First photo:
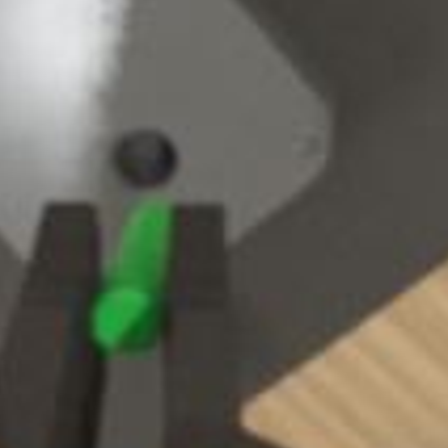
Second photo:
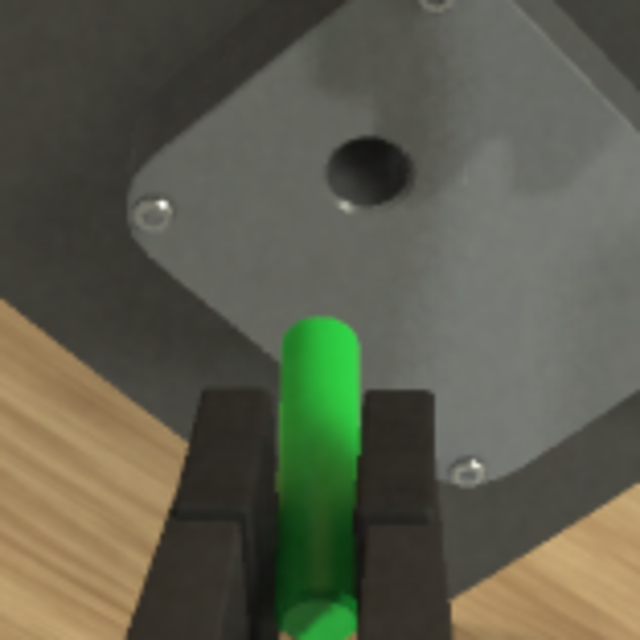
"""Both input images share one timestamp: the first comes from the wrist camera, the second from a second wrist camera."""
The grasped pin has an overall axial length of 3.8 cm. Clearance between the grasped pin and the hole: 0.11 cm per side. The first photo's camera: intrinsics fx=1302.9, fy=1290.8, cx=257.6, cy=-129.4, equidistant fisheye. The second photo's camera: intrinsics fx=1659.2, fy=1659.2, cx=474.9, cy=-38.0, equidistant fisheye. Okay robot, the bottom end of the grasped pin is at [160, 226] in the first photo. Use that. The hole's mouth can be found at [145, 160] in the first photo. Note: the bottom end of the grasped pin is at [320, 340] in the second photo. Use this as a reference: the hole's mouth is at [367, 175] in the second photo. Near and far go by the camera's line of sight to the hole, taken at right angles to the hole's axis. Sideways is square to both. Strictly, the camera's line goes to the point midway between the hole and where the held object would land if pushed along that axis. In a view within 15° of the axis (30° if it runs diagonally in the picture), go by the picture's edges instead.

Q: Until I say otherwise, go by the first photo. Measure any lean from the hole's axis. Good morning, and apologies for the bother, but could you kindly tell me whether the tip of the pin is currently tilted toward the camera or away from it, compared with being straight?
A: Away
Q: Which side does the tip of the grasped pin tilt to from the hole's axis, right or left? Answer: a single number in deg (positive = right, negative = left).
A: -1
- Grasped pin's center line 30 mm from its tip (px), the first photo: [134, 301]
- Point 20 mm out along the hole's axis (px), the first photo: [124, 198]
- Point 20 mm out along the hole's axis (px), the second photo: [377, 277]
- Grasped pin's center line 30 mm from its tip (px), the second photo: [319, 558]
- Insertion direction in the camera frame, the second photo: [-0.11, -0.45, 0.89]
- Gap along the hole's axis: 30.7 mm
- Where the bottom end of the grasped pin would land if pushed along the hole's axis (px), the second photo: [311, 175]
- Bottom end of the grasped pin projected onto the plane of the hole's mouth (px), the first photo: [187, 164]
